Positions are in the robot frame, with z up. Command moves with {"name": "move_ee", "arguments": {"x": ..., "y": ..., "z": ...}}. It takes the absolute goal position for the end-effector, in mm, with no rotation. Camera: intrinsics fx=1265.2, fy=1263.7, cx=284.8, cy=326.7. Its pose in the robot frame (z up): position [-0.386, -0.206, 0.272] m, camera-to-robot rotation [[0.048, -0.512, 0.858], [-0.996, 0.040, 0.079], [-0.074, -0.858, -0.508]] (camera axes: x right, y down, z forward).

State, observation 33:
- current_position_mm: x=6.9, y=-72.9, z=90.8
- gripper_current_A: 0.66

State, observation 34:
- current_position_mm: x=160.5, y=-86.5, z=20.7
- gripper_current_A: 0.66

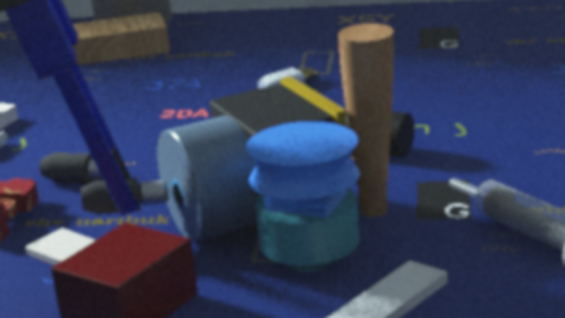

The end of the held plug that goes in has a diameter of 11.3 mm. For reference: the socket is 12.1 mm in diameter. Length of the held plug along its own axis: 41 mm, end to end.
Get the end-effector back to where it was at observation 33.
{"name": "move_ee", "arguments": {"x": 6.9, "y": -72.9, "z": 90.8}}
